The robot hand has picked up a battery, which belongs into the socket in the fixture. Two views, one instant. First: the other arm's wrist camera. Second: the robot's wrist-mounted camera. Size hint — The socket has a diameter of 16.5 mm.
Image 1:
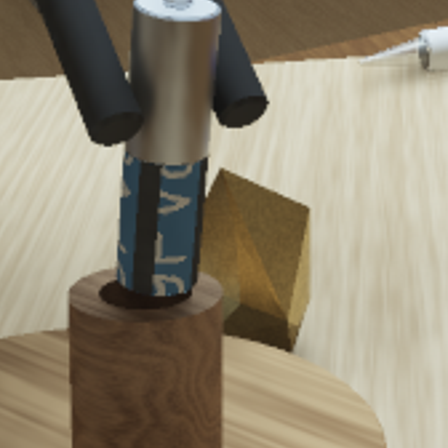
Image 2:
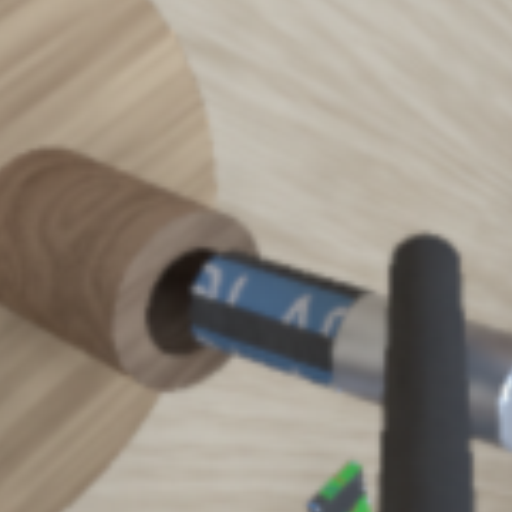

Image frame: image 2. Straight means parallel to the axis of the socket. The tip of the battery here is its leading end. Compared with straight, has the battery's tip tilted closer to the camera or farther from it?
Closer to the camera.

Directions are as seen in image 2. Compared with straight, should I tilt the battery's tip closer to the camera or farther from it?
Farther from the camera.
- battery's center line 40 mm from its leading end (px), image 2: [461, 375]

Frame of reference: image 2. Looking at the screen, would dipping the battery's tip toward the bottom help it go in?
No

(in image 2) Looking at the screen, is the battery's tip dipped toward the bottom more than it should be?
Yes
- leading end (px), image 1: [156, 277]
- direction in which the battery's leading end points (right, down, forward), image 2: [-0.84, -0.24, 0.49]
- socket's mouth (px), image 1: [145, 291]
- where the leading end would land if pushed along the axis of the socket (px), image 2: [206, 290]
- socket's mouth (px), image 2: [191, 302]
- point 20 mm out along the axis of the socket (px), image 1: [144, 184]
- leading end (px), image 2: [222, 298]
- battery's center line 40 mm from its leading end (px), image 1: [173, 62]
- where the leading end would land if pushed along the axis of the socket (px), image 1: [157, 296]
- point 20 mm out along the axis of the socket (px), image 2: [288, 349]
